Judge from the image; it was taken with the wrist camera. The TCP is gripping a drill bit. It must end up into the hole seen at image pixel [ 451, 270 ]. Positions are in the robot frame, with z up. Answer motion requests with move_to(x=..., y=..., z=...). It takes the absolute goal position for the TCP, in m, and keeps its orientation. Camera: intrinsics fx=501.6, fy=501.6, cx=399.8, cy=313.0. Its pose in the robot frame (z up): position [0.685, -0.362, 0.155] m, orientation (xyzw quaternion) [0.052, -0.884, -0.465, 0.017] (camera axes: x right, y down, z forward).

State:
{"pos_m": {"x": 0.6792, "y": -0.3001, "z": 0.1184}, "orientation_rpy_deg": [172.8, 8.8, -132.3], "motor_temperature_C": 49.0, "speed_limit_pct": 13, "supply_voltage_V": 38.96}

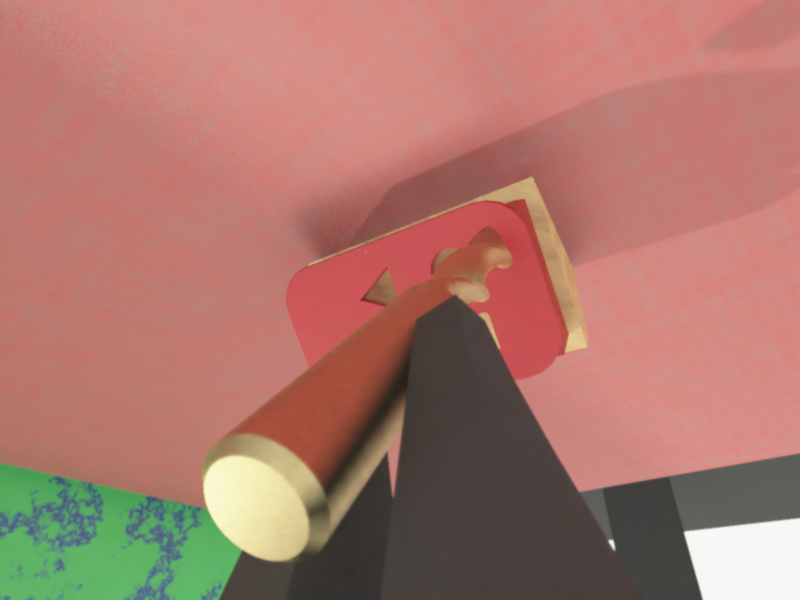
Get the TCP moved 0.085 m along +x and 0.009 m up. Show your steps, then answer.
Now at {"x": 0.6792, "y": -0.3001, "z": 0.1184}
Move by {"x": 0.0850, "y": 0.0000, "z": 0.0090}
x: 0.6792 + 0.0850 = 0.7642
y: -0.3001 + 0.0000 = -0.3001
z: 0.1184 + 0.0090 = 0.1274
So: move_to(x=0.7642, y=-0.3001, z=0.1274)
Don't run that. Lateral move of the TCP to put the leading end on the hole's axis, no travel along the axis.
move_to(x=0.6917, y=-0.2888, z=0.1202)
